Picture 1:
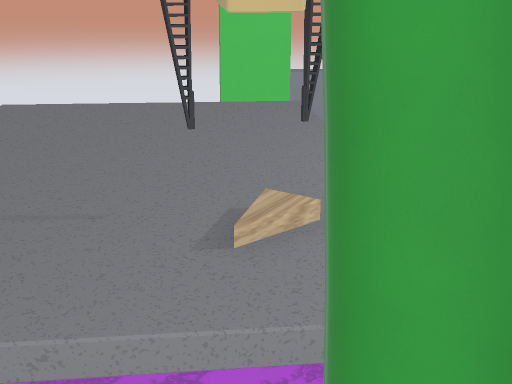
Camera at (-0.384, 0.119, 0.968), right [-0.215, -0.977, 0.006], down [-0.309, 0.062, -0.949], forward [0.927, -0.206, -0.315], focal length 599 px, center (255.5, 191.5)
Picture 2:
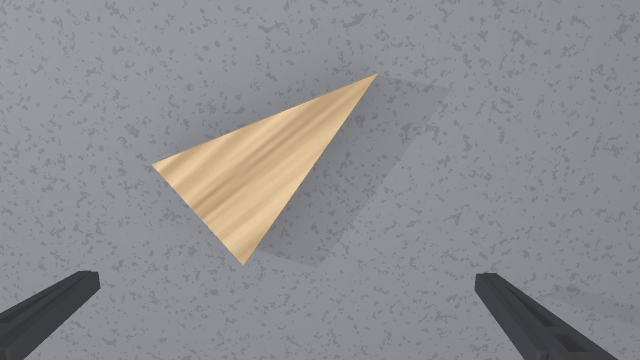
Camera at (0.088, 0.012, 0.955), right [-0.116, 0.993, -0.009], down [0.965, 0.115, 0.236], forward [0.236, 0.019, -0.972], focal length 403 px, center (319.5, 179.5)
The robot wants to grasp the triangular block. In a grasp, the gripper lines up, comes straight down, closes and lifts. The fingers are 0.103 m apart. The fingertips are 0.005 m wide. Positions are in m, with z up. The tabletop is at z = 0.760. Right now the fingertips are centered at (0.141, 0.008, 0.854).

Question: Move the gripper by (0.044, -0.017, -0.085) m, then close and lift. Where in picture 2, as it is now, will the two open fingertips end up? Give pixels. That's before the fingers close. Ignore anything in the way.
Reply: (158, 274) and (362, 275)

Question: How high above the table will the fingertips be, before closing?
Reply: 0.009 m

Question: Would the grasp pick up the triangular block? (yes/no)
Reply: no
